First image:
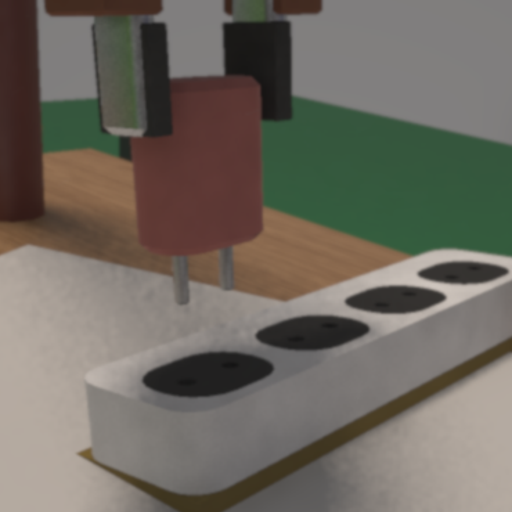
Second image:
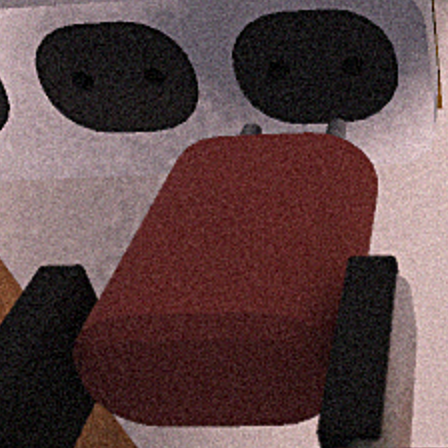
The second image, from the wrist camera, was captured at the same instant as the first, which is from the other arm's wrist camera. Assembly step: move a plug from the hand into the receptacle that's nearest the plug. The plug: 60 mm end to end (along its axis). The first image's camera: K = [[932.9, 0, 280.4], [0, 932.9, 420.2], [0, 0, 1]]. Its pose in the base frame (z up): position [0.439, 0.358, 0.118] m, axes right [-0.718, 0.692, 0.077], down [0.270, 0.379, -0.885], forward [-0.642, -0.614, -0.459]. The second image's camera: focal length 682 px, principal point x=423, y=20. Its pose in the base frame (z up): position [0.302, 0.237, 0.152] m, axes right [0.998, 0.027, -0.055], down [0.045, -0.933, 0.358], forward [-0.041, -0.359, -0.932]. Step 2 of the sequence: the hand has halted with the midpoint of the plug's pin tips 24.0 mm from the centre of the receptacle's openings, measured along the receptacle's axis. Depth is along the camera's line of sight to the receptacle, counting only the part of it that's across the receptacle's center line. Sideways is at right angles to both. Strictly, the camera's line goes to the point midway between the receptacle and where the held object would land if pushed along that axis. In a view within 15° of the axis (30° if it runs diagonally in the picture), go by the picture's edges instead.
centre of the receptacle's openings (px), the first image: x=209, y=372
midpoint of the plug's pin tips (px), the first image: x=205, y=296
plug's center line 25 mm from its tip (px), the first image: x=201, y=210
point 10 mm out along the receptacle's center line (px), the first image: x=207, y=341
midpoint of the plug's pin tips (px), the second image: x=295, y=127
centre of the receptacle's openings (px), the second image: x=315, y=69
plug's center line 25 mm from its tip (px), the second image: x=267, y=208
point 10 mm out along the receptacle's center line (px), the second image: x=307, y=91
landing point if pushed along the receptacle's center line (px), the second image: x=315, y=69
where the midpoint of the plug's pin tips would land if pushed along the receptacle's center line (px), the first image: x=208, y=372
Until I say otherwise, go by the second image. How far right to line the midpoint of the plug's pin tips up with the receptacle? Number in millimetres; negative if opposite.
0.0
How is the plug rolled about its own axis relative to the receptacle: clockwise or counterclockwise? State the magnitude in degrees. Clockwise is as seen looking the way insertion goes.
0.0°
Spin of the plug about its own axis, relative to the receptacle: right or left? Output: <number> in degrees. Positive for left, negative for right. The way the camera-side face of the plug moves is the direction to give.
0.0
